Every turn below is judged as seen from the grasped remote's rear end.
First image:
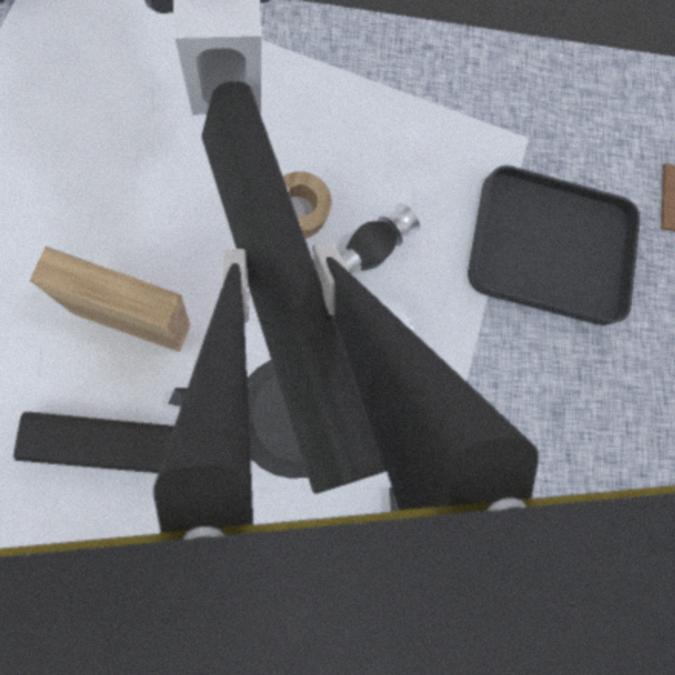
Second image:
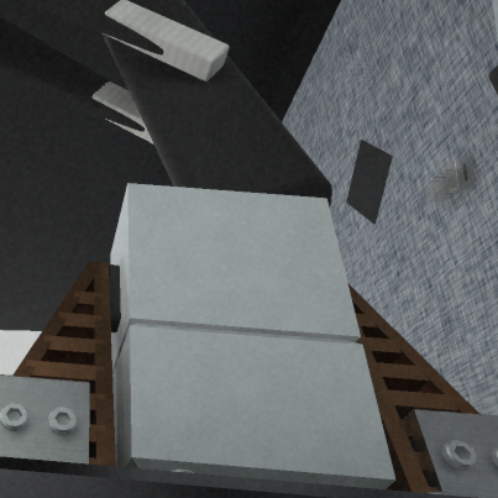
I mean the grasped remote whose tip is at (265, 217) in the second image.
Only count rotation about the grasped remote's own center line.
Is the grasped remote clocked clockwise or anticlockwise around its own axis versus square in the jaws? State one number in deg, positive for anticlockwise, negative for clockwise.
-17
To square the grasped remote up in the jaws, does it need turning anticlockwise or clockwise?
Anticlockwise
